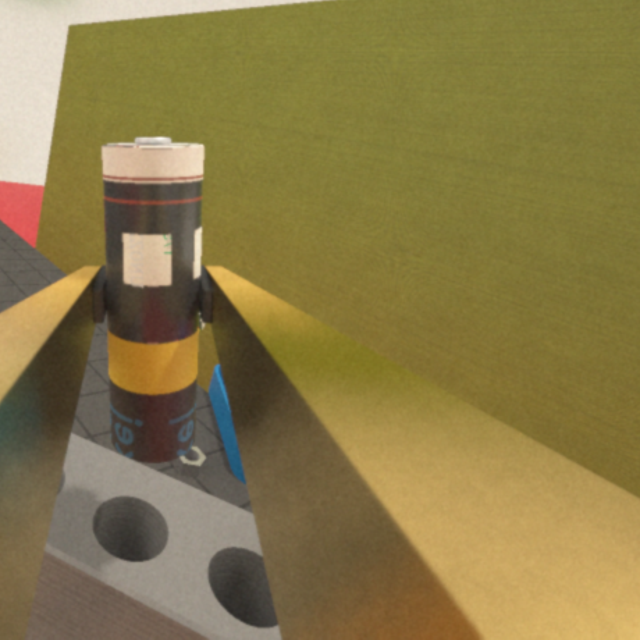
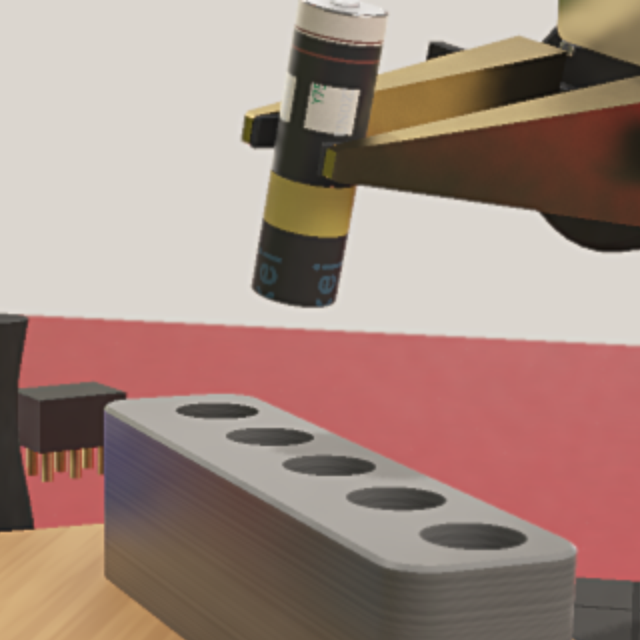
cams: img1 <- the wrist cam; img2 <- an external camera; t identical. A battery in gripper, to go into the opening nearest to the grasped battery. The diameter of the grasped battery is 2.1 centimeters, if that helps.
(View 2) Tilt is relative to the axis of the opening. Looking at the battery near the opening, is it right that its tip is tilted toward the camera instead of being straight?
No

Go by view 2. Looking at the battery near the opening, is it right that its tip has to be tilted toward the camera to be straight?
Yes

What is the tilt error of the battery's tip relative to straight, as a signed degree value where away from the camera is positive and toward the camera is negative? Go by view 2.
+9°

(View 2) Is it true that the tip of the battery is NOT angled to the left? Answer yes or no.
no

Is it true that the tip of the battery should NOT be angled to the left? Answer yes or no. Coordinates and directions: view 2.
yes

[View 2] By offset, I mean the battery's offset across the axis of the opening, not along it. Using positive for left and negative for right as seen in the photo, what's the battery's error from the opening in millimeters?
-5.0 mm

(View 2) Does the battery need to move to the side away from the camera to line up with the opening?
No

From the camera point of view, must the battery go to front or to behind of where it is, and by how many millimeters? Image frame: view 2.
To front, 3.2 mm
